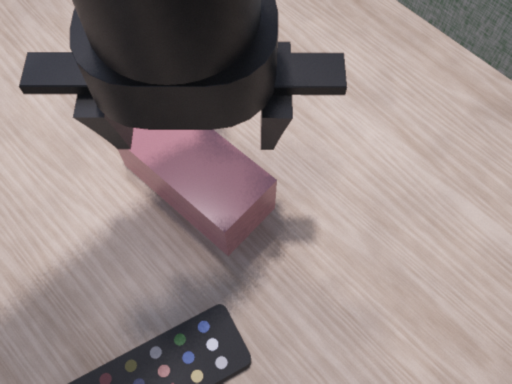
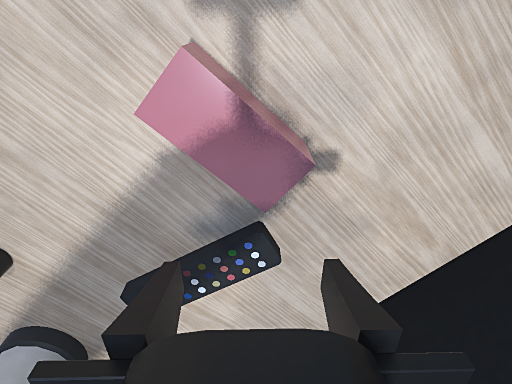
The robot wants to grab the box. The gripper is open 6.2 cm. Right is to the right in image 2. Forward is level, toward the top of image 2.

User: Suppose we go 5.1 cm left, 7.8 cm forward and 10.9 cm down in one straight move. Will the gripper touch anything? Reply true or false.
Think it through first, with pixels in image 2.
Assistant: Path of the gripper's tip: (252, 274) to (169, 59)
Height above the table: 12.4 cm to 1.5 cm
After 10.6 cm, a finger hits the box at (247, 113).
Answer: true
